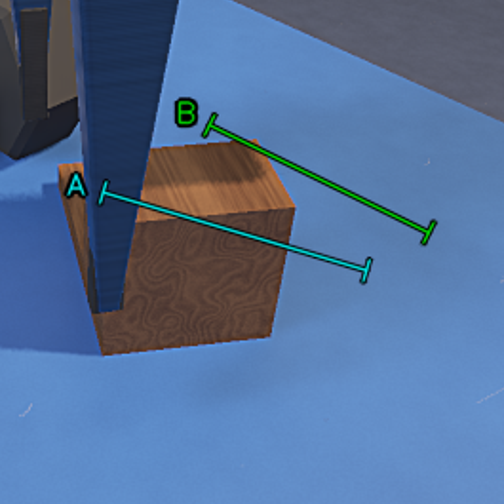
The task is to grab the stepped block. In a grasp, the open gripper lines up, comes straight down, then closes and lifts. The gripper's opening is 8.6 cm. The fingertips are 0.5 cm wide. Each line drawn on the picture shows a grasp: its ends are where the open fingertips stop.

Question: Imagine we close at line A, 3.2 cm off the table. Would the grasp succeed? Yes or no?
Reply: No
